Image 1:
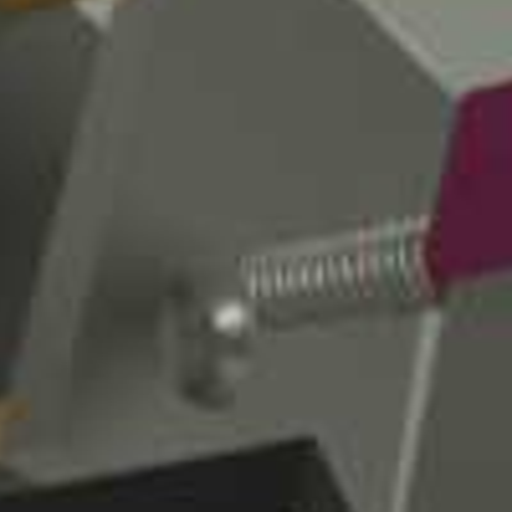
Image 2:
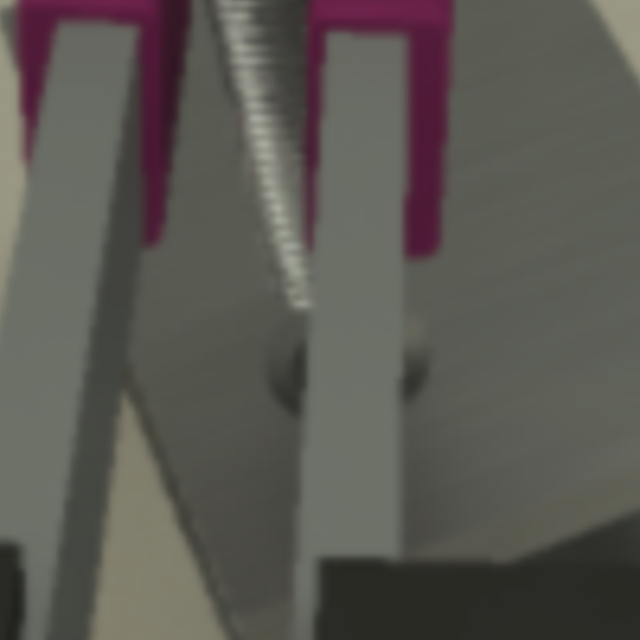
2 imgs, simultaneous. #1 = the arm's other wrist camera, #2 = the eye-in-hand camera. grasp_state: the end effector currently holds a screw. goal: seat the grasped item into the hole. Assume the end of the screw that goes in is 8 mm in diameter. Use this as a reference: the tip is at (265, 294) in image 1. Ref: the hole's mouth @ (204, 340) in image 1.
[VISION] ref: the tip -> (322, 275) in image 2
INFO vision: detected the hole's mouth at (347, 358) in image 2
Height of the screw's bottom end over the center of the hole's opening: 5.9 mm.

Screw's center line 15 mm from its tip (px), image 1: (408, 267)
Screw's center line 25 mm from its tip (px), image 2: (279, 53)
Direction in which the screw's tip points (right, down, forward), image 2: [0.08, 0.69, 0.72]
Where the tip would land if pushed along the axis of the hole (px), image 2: (331, 321)

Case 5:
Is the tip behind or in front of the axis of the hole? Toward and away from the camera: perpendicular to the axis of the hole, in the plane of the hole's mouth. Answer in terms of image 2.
Behind
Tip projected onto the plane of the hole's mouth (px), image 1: (213, 304)
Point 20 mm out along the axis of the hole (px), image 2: (315, 195)
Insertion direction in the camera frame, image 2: [0.08, 0.69, 0.72]
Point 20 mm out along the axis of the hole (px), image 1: (392, 306)

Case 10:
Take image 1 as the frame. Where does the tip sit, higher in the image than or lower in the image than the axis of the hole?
Higher

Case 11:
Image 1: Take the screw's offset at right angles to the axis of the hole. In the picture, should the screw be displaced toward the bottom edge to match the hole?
Yes

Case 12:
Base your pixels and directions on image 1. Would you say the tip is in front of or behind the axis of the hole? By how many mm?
Behind, 2 mm
